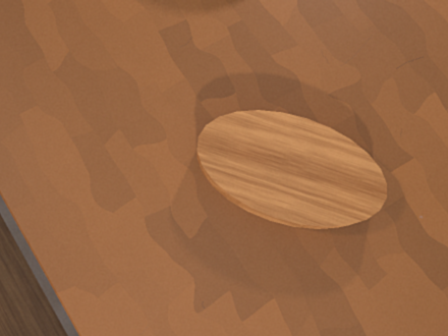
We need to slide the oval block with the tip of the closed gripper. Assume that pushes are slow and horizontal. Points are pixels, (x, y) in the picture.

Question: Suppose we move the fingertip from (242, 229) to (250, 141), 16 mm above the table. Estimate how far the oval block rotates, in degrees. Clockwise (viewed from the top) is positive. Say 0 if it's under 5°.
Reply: 38
